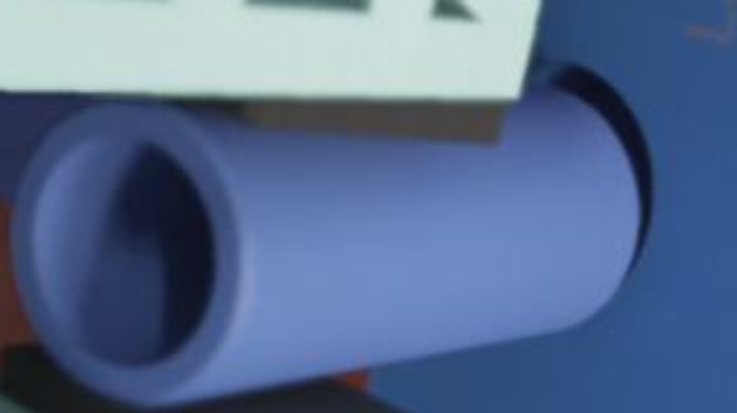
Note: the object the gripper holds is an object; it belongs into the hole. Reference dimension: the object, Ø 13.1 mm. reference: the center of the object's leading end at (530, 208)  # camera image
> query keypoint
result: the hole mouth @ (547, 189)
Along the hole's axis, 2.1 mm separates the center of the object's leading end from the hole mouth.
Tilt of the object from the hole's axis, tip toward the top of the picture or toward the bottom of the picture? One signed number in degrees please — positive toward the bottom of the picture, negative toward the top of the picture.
-3
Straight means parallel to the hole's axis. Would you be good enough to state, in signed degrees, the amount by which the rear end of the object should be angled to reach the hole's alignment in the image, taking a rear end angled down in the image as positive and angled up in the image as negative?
-3°
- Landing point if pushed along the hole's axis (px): (554, 208)
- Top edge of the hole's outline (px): (545, 58)
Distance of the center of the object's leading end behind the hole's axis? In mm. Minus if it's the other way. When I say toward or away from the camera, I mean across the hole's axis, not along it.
0
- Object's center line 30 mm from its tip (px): (134, 251)
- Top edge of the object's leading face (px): (525, 84)
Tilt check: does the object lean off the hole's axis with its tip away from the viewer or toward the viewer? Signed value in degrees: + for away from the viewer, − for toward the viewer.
5
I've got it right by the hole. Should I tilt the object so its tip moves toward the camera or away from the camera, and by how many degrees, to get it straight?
Tip toward the camera, 5°
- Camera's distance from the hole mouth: 13.7 cm
